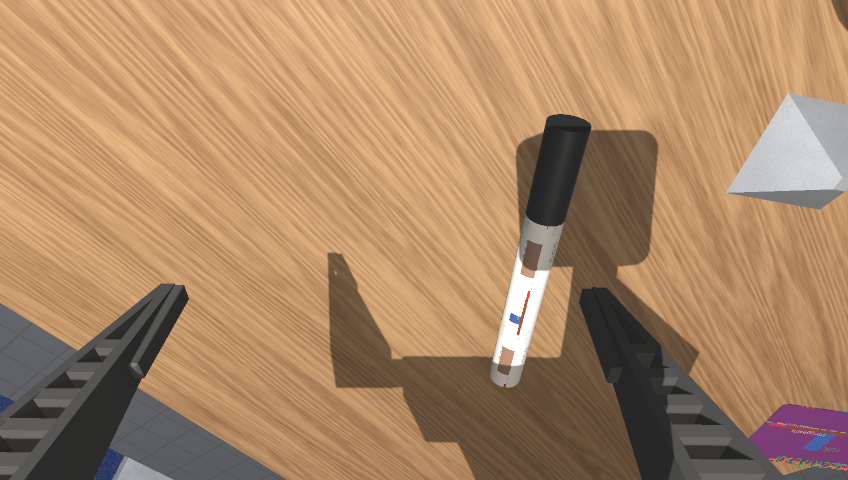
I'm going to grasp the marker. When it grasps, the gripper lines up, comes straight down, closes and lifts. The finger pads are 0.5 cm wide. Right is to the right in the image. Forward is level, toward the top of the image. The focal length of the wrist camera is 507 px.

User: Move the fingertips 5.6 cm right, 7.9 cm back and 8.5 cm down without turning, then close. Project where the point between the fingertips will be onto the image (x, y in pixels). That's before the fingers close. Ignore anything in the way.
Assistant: (526, 297)

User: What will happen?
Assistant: It's held firmly, and lifts cleanly.

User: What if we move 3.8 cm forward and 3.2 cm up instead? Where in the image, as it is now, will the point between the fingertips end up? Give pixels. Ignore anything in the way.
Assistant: (354, 240)

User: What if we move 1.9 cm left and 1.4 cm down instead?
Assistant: (313, 255)
